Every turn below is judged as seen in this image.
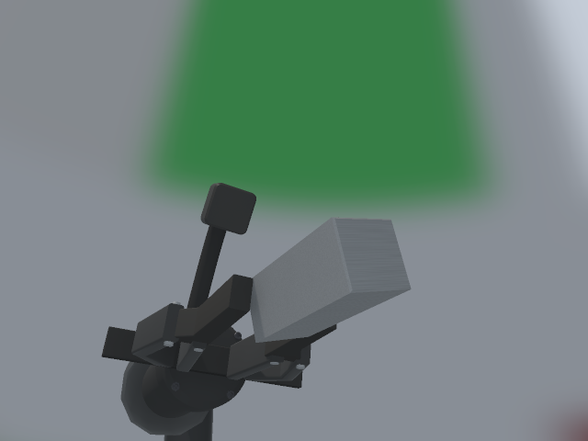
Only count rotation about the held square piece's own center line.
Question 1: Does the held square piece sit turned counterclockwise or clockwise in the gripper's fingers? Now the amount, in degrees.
17° counterclockwise
